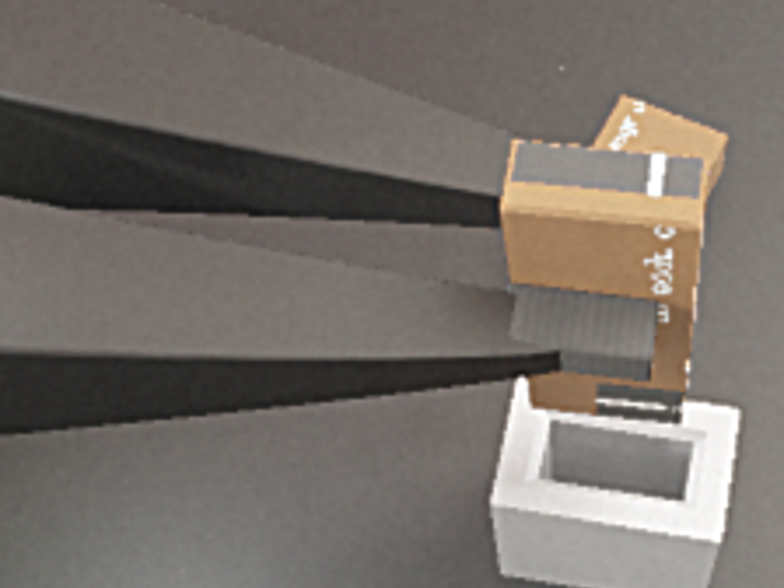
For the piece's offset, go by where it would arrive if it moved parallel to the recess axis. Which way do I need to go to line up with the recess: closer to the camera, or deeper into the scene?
Closer to the camera.

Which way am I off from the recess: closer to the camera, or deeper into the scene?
Deeper into the scene.

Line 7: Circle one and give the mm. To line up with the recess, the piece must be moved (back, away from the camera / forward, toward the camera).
Forward, toward the camera, 6 mm

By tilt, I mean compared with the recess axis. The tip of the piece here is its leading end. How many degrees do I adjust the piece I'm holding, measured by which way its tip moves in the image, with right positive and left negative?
-2°

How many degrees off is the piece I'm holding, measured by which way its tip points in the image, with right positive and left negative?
2°

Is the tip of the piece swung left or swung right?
It's swung right.

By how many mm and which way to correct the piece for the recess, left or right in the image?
2 mm right

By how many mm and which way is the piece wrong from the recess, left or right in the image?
2 mm left
